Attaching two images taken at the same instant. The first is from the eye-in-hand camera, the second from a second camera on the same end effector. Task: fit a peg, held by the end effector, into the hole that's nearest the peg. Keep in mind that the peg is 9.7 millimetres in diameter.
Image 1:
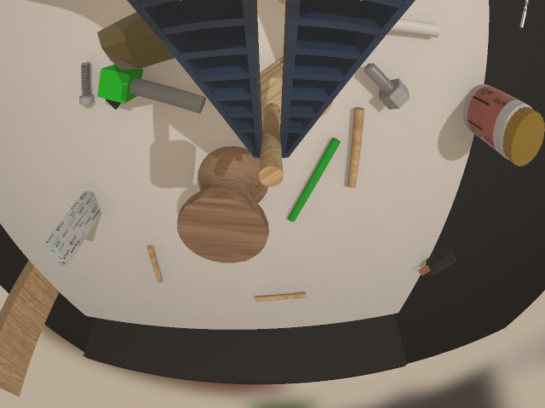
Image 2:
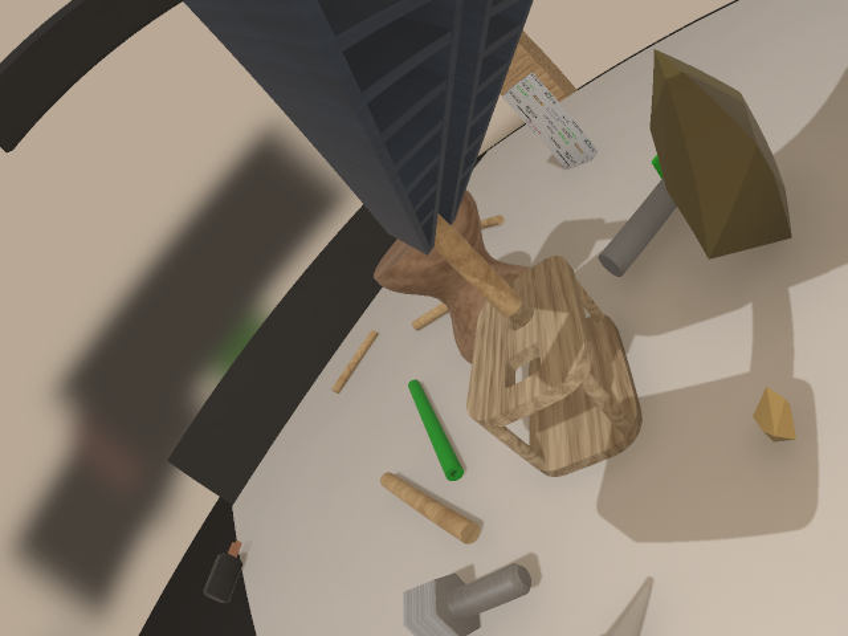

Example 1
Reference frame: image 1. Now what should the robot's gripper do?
It's lined up and straight, so slide it straight in.
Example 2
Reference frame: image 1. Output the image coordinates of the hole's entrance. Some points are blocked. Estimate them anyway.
(271, 111)
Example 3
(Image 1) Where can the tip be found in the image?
(271, 113)
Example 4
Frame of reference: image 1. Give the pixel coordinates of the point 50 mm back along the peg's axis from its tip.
(271, 141)
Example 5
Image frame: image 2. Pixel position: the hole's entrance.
(521, 317)
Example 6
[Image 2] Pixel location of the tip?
(512, 307)
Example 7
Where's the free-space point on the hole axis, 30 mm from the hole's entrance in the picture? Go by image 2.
(468, 263)
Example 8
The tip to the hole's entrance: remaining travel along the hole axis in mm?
5.9 mm
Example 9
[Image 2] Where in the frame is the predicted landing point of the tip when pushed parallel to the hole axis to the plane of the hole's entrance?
(521, 317)
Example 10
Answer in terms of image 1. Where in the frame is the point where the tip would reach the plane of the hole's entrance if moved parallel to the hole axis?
(271, 110)
